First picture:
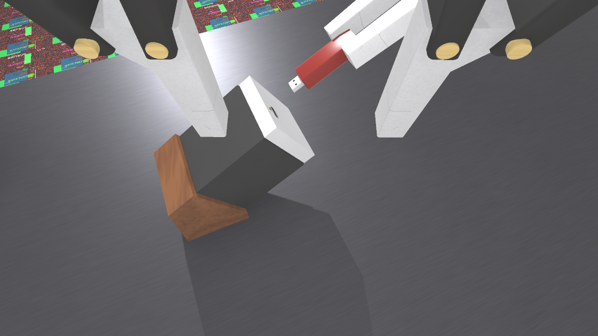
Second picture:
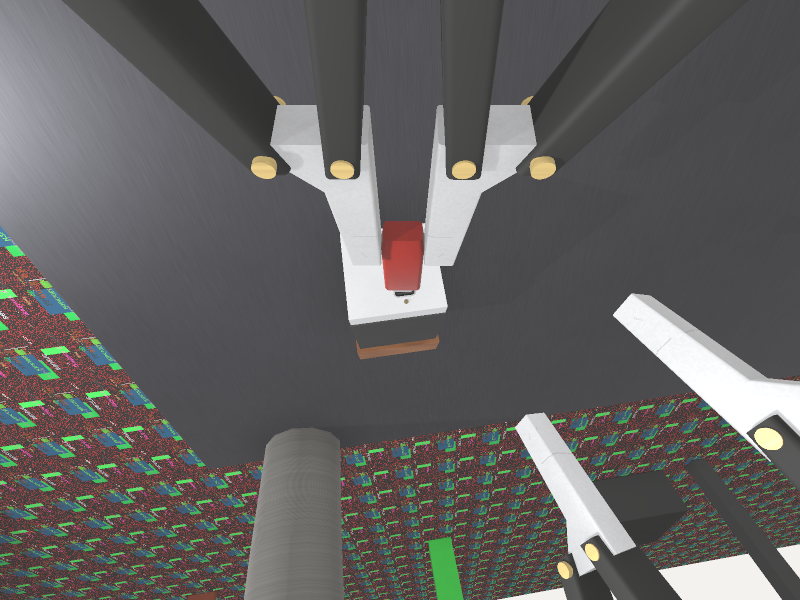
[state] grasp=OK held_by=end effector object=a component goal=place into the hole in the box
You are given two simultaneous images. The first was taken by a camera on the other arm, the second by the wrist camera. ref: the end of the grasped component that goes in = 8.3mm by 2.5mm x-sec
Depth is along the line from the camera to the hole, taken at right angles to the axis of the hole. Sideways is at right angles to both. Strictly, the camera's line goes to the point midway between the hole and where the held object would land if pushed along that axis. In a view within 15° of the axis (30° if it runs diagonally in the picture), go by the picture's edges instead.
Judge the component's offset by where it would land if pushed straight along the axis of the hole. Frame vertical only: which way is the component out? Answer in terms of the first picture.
Toward the top
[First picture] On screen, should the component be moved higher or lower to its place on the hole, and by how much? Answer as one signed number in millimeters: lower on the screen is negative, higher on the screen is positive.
-4.3 mm
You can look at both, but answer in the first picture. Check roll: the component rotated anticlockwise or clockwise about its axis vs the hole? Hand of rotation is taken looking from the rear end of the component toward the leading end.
clockwise
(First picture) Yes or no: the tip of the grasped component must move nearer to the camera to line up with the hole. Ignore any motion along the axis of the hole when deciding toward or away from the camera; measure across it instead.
no
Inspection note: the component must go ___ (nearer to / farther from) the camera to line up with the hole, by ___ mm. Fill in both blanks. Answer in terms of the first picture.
Farther from, 1.8 mm
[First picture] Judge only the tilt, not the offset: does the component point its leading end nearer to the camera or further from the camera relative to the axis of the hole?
nearer
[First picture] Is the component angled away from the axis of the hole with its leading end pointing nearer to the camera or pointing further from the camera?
nearer
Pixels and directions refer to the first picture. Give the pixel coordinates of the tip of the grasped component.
[291, 87]
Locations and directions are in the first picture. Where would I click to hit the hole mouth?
[274, 112]
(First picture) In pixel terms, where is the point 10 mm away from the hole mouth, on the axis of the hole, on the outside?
[288, 100]
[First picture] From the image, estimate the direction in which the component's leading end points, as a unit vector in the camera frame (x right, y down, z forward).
[-0.80, 0.57, 0.21]
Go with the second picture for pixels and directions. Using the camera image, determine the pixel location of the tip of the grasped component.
[402, 289]
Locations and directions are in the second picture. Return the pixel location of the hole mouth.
[404, 292]
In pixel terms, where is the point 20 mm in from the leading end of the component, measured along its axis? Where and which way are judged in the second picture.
[402, 265]
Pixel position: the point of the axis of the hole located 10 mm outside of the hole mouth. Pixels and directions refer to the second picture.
[405, 284]
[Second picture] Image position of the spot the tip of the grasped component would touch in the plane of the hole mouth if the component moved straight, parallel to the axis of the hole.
[402, 302]
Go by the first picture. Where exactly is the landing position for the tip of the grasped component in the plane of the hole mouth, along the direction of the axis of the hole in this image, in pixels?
[268, 106]
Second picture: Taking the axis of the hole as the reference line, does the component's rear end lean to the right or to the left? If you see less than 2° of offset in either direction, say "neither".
neither
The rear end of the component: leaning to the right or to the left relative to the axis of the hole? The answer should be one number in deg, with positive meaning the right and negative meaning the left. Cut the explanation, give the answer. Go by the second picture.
-1
